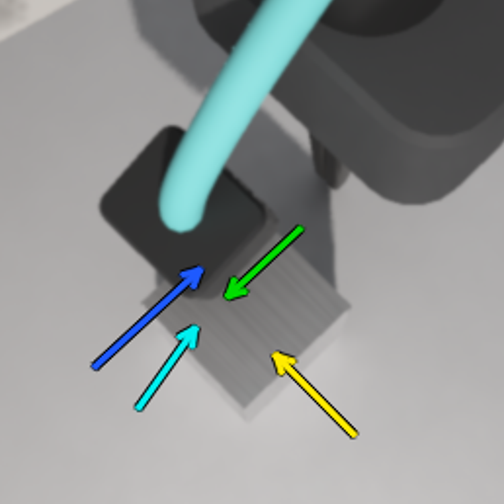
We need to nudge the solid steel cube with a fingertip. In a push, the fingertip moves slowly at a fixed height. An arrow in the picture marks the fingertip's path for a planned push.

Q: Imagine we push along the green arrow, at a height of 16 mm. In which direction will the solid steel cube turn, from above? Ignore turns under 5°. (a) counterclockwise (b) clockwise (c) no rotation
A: a
